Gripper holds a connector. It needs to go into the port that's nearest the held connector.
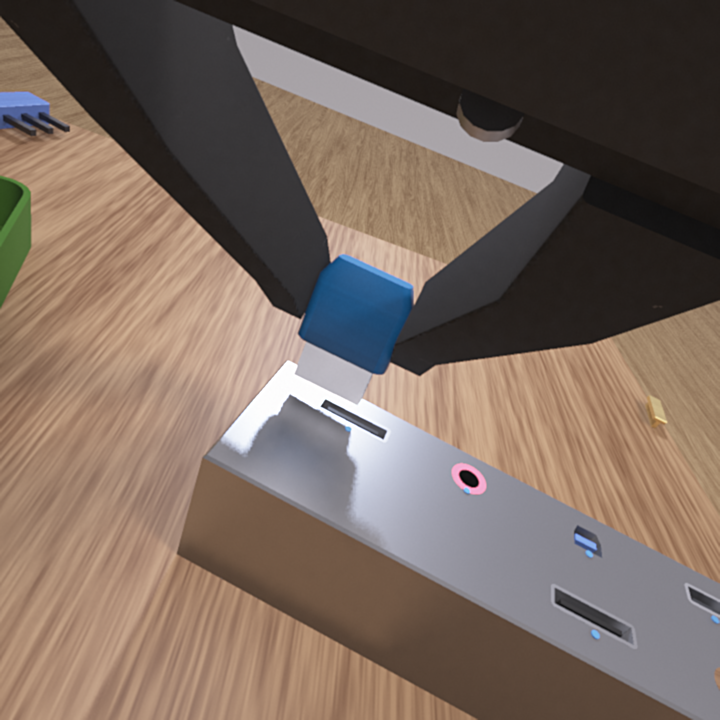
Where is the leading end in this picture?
(327, 388)
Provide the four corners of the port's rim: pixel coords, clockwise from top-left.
(325, 398), (387, 430), (383, 440), (319, 406)
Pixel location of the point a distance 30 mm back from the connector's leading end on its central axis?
(366, 294)
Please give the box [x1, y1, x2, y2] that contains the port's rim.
[319, 398, 387, 440]
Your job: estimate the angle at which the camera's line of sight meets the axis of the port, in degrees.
49°
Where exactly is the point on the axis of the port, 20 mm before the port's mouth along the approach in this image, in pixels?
(378, 368)
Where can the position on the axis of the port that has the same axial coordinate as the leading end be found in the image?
(359, 407)
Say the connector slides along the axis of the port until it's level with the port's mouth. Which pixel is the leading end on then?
(322, 400)
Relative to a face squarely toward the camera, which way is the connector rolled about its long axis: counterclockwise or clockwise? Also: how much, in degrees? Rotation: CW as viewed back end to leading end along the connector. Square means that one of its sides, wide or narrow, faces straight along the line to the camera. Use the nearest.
clockwise, 8°
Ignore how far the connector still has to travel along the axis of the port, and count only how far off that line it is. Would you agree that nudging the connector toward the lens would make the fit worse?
No
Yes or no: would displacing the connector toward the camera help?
Yes
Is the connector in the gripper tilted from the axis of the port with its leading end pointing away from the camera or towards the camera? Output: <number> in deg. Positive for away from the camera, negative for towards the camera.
-14
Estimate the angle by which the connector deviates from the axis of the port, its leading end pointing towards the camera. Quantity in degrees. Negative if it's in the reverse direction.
14
